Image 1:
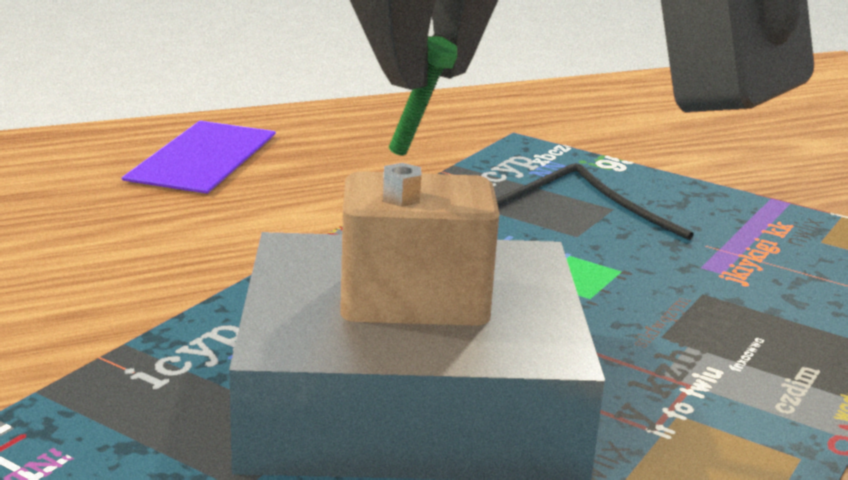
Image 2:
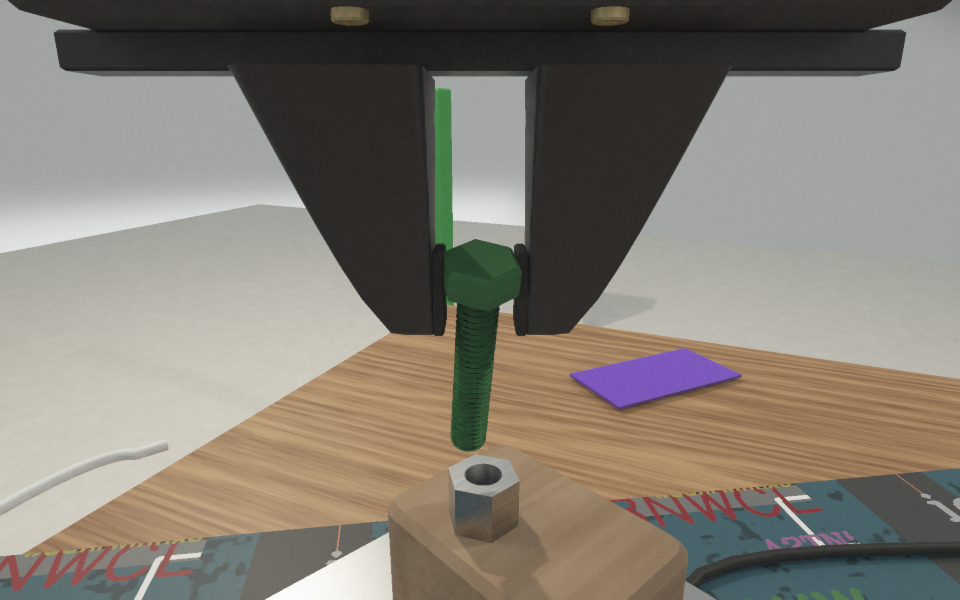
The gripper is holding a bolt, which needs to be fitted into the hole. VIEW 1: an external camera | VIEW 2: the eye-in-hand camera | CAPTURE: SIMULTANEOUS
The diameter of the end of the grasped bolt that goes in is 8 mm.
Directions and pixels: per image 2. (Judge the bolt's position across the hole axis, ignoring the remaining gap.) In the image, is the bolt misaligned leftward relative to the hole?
Yes

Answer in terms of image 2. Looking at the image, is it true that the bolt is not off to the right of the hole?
Yes

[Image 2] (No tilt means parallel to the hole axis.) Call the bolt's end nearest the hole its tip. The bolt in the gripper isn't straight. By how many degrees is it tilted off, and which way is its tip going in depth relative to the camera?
20.2°, tip away from the camera

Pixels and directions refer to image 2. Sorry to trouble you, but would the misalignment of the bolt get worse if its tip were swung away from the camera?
Yes

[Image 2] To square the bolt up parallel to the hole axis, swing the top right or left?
Left

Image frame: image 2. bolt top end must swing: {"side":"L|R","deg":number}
{"side":"L","deg":3.4}
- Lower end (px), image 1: (397, 150)
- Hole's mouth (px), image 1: (402, 170)
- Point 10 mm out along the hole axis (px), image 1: (403, 146)
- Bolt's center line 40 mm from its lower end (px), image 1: (434, 62)
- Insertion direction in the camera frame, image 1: [-0.05, 0.91, 0.42]
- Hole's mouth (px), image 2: (483, 474)
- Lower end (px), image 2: (468, 438)
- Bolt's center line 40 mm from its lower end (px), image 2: (479, 293)
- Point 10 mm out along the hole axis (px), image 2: (483, 435)
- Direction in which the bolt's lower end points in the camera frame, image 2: [-0.06, 0.79, 0.61]
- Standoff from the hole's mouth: 9 mm
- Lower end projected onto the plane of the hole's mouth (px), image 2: (468, 474)
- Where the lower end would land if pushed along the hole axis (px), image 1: (396, 172)
